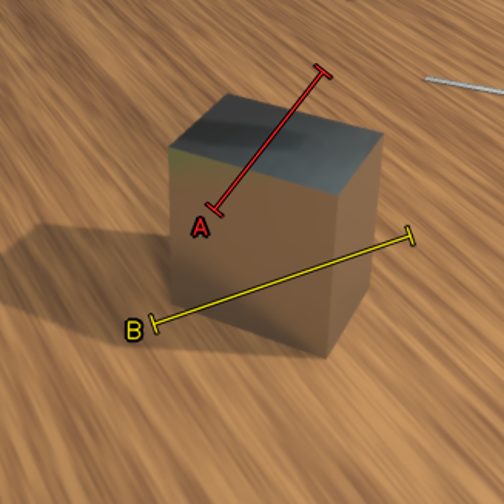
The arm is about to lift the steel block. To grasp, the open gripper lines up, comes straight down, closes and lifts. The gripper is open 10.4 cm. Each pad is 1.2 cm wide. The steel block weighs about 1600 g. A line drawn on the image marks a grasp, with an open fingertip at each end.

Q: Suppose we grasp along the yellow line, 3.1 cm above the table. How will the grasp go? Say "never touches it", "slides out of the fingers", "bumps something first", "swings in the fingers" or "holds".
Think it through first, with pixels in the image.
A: Open fingertips: (153, 324) and (410, 235)
Way in: clear.
The fingers overlap it by 3.9 cm from their tips.
They meet a corner or a slope.
That's too steep for friction to hold.
Answer: slides out of the fingers
